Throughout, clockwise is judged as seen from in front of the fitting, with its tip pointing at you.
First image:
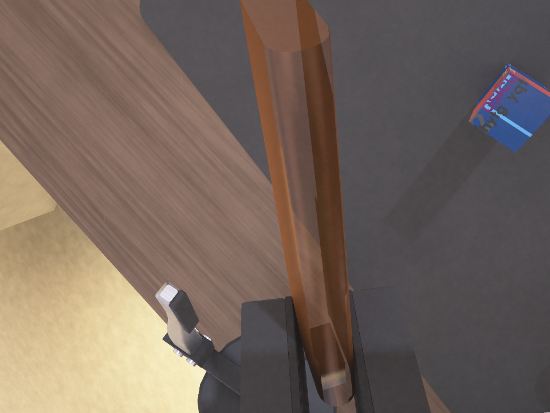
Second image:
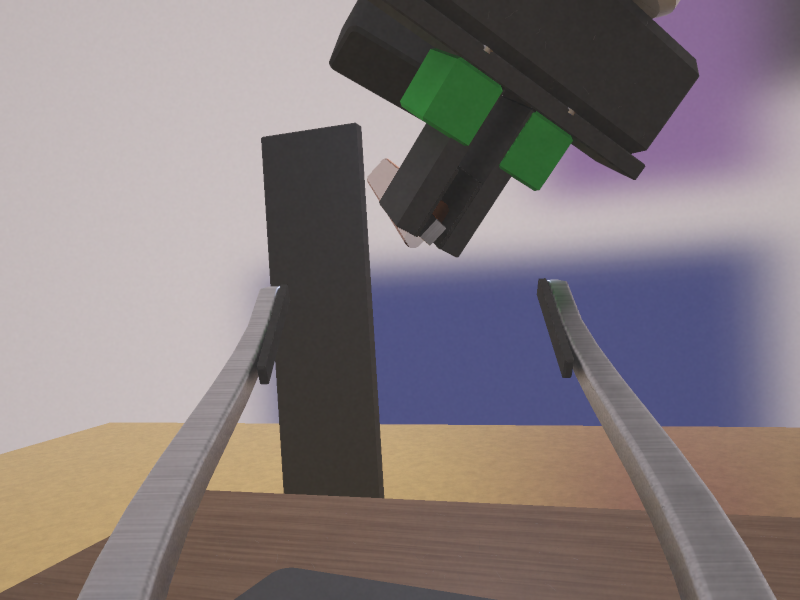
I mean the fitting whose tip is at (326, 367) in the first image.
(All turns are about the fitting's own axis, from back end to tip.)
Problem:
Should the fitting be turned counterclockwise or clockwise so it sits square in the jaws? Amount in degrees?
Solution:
counterclockwise, 12 deg
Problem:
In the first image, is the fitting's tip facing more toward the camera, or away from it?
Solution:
away
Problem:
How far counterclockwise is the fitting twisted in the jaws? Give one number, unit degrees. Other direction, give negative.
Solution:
-12
